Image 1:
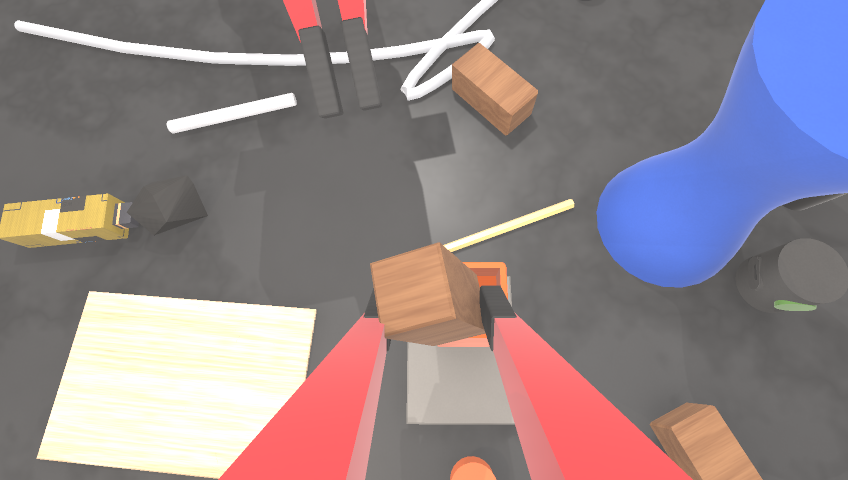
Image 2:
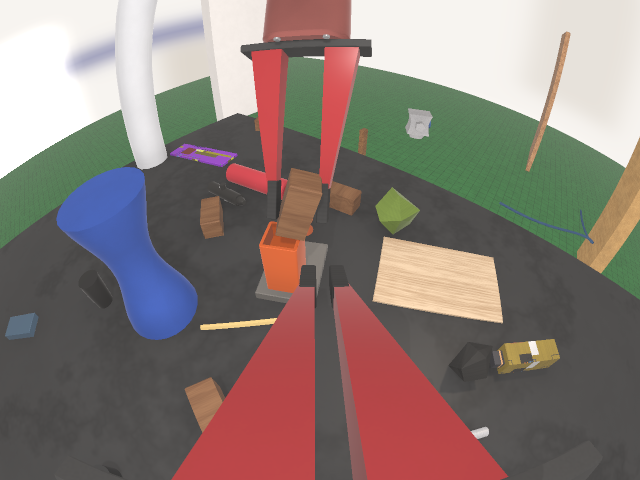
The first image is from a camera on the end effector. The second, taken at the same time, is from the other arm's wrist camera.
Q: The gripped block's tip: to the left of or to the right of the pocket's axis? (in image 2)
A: right
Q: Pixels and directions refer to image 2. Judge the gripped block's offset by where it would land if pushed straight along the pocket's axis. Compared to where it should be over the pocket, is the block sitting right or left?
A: right
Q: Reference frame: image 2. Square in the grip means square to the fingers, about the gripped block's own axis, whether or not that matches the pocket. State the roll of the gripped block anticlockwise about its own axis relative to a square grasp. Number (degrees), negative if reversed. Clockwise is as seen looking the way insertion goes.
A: 12
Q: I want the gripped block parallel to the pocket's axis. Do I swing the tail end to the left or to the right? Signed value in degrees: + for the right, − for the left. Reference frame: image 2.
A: -16
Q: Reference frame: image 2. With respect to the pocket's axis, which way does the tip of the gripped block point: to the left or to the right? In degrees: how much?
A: 16 deg left
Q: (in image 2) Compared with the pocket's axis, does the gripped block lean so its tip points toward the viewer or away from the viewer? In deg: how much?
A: 5 deg away
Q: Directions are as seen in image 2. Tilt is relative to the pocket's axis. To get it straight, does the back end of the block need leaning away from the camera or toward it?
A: Away from the camera
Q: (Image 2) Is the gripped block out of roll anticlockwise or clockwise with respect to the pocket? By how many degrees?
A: 11 deg anticlockwise
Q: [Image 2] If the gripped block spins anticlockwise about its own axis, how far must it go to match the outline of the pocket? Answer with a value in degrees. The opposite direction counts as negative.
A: -11
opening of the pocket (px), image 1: [469, 298]
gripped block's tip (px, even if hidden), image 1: [456, 310]
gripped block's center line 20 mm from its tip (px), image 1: [439, 302]
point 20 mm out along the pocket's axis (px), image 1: [472, 288]
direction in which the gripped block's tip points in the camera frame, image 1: [0.33, 0.27, 0.90]
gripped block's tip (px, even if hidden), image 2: [290, 228]
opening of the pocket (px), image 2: [282, 235]
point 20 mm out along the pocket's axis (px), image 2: [279, 214]
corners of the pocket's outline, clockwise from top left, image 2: [271, 223], [301, 226], [293, 248], [262, 244]
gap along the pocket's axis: 3.4 mm
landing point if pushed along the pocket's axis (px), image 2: [290, 231]
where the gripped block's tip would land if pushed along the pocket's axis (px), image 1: [455, 311]
